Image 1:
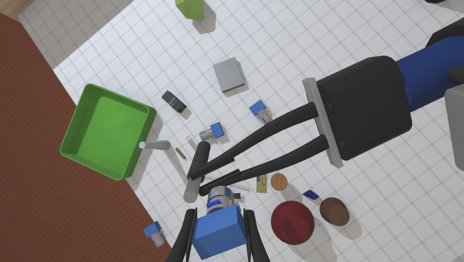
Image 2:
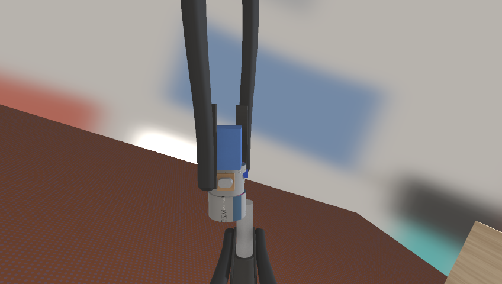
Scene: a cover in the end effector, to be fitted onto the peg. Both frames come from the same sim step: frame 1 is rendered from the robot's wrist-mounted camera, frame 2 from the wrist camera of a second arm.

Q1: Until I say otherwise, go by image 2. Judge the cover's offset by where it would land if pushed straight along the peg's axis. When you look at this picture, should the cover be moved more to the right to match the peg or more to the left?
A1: right
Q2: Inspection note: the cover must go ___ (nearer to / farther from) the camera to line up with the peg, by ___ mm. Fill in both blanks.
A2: Farther from, 21.6 mm
